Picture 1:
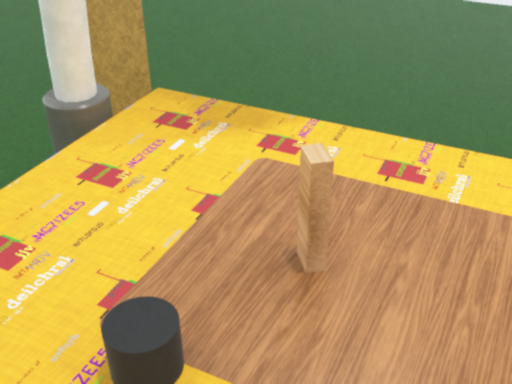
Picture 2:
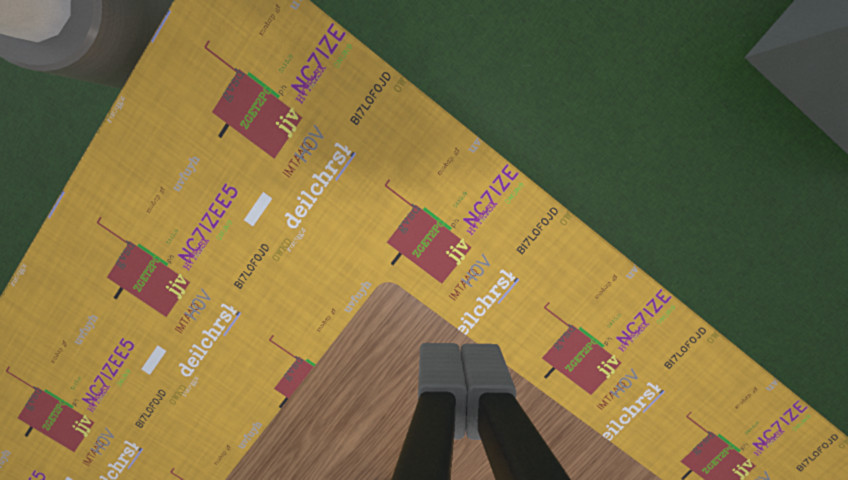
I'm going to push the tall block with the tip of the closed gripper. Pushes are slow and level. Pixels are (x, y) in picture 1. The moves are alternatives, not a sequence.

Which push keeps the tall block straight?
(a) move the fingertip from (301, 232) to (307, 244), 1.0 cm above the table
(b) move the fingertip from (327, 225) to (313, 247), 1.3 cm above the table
(a)
